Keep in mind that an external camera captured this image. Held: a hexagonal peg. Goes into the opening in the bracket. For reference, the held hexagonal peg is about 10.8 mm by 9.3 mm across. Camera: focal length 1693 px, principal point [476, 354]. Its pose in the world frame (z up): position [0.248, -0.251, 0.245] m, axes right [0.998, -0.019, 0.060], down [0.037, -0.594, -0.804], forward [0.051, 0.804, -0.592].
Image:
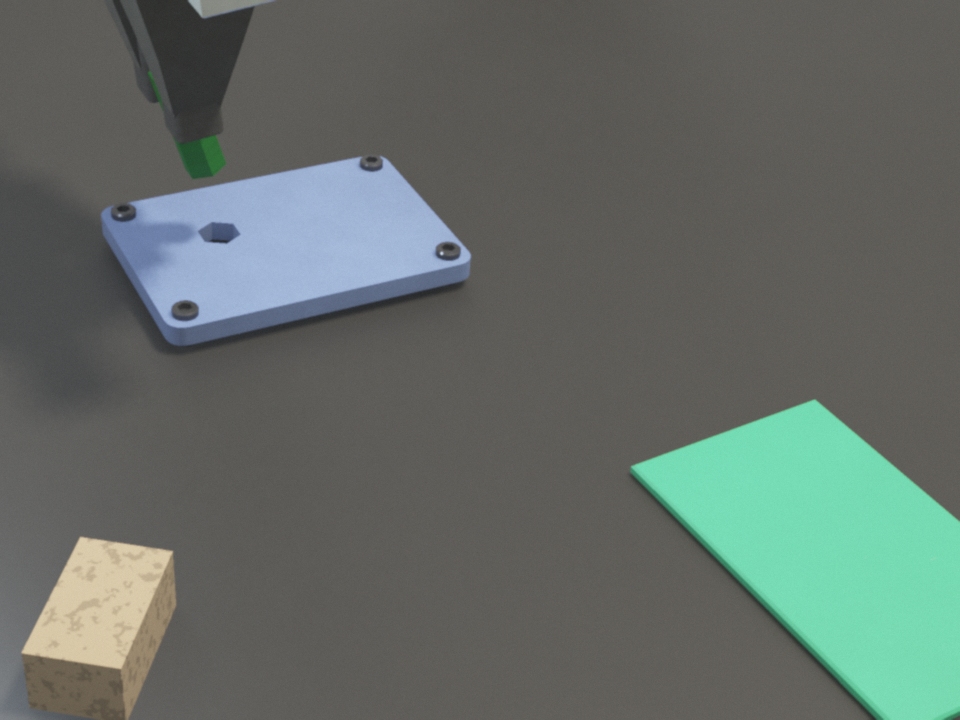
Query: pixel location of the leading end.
[205, 166]
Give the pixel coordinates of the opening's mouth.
[219, 232]
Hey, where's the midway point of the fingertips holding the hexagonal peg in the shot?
[179, 108]
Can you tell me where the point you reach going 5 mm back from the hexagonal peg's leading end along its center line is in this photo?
[199, 150]
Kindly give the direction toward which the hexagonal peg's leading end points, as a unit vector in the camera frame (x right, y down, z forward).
[0.19, 0.72, 0.67]
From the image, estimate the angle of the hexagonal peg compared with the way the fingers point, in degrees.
10°
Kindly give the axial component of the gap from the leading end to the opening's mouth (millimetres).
20 mm
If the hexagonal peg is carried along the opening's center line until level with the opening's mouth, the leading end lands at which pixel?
[208, 235]
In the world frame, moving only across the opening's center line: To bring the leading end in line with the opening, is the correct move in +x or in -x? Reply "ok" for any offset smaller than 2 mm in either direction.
+x
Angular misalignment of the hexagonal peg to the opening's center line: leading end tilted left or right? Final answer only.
Right
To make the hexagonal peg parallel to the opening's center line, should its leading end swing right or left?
Left
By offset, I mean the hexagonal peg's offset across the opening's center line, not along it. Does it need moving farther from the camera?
Yes.
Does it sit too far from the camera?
No.
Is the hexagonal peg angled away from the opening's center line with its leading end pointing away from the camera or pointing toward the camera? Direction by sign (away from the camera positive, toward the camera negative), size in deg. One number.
+5
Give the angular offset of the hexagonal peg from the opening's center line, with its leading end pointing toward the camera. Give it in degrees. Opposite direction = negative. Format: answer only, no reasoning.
-5
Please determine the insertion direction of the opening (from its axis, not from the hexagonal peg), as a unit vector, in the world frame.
[0.00, 0.00, -1.00]
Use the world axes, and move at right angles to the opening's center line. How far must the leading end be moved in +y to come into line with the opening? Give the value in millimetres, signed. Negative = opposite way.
+1
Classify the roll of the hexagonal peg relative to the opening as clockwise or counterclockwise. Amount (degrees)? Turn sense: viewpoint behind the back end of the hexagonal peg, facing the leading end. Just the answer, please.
0°
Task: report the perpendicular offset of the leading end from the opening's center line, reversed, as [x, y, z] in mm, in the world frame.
[2.5, 1.4, 0.0]
